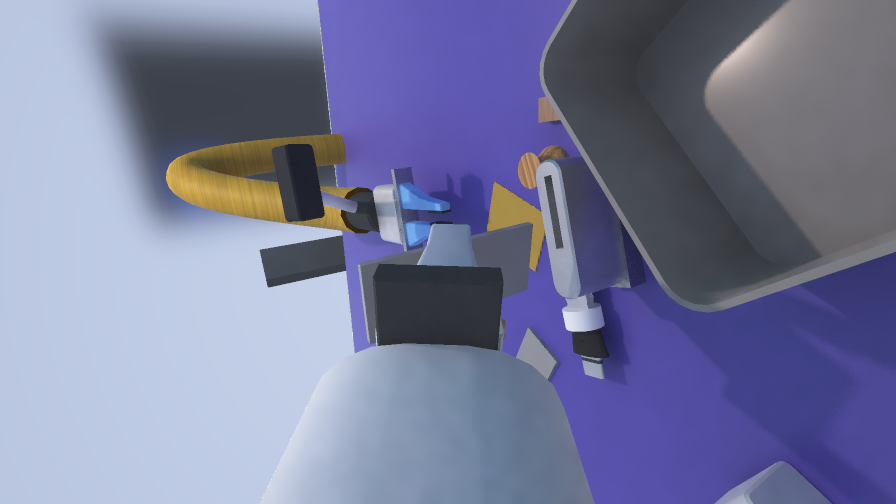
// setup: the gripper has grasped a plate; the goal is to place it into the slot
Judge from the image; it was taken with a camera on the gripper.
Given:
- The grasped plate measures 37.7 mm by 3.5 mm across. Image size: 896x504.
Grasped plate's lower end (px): (528, 256)
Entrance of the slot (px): (553, 212)
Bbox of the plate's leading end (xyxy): [523, 221, 533, 289]
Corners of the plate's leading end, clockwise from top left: (528, 221), (533, 223), (527, 289), (523, 286)
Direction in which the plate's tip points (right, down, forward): [0.86, -0.22, 0.45]
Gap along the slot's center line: 21 mm
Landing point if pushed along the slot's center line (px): (558, 248)
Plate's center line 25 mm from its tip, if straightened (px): (488, 267)
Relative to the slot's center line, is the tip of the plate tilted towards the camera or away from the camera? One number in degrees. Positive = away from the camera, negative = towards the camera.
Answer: +1
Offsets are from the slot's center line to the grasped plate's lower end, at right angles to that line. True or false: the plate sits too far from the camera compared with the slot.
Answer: True
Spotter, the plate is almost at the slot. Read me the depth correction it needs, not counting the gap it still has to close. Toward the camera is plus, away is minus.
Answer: +2 mm
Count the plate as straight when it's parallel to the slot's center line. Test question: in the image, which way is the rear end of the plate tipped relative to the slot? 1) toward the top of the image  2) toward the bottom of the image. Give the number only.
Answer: 2
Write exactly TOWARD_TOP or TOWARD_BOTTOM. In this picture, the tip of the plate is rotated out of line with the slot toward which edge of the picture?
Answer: TOWARD_TOP
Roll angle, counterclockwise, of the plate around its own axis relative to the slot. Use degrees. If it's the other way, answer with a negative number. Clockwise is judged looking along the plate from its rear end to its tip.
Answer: -23
